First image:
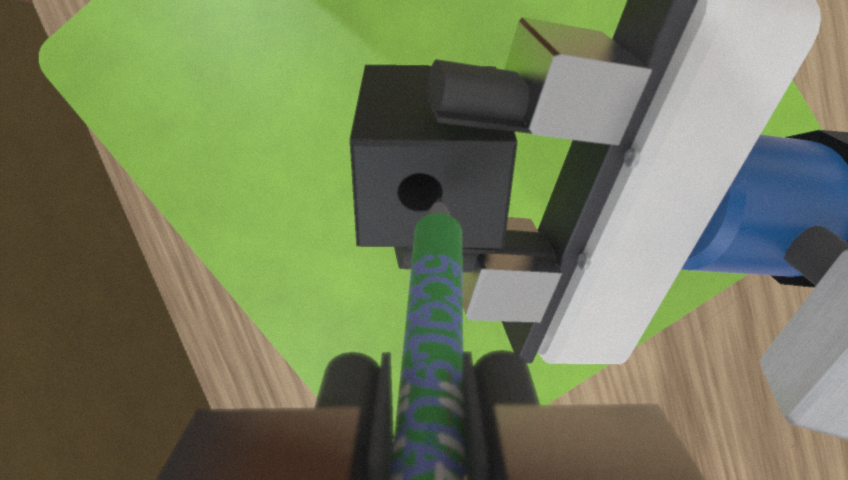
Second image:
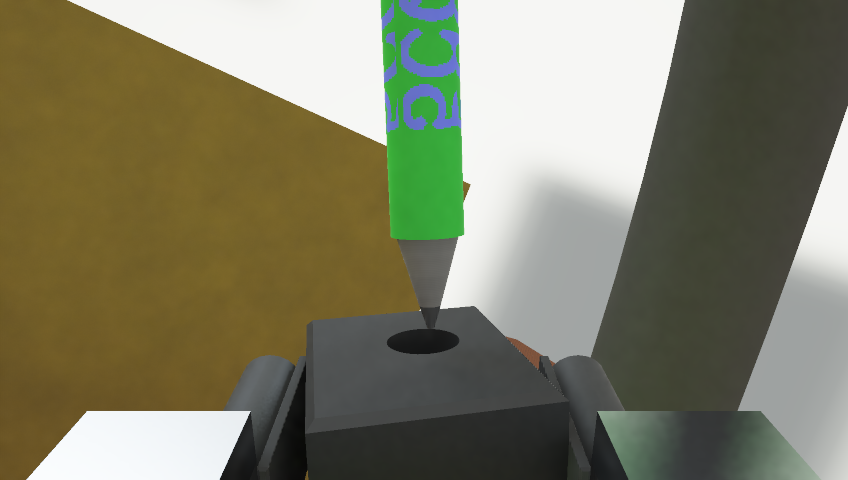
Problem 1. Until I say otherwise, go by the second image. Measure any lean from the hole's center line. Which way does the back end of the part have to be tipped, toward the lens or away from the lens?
Toward the lens
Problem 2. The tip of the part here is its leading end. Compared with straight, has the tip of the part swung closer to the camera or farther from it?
closer
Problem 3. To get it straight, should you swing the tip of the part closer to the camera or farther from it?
farther
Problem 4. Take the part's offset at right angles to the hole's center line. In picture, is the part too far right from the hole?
Yes
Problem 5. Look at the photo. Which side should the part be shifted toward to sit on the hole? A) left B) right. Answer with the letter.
A
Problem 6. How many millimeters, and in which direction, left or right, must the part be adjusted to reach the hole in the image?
1.3 mm, left
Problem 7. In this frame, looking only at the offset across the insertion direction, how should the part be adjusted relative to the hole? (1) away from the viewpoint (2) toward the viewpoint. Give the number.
1
